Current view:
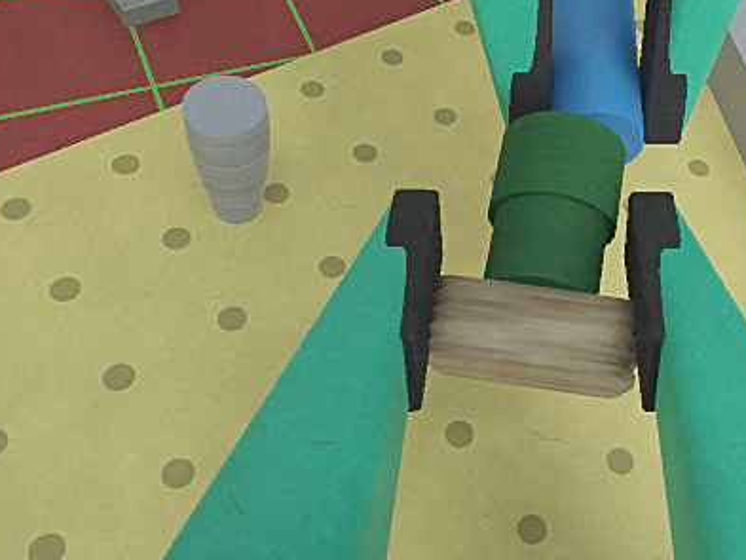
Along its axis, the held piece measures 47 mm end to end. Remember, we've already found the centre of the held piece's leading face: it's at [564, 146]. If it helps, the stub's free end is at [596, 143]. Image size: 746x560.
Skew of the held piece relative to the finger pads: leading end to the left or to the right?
Right
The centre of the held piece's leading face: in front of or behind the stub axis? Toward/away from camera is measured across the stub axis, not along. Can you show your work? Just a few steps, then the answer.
Leading end at [564, 146], stub at [596, 143]
Gap along the axis ≈ 3.5 mm
Pushed straight on, it lands at [564, 132]
Its miss has a component of 12.0 px toward the viewer
Scale that way ≈ 3.18 px/mm
Offset = 12.0 / 3.18 = 3.8 mm
Answer: In front
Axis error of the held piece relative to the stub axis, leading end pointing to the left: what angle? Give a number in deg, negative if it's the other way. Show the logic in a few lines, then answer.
Leading end at [564, 146]
30 mm back along its center line: [541, 287]
If it were straight, that would be at [566, 282]
The difference has a component of 25.8 px to the left
At about 5.66 px/mm, that's 25.8 / 5.66 = 4.6 mm
Its tail end leans asin(4.6 / 30) = 9° that way, so its leading end points to the right
Answer: -9
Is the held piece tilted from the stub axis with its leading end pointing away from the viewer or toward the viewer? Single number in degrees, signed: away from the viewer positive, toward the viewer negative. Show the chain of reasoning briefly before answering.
If it were straight, the held piece would be seen about 52° from end-on
It's seen about 57° from end-on
Its tail end leans 57 - 52 = 5° away from the viewer, so its leading end points toward the viewer
Answer: -5
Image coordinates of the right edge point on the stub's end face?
[643, 142]
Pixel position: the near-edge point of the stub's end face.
[596, 113]
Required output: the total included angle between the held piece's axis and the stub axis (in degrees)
10 deg
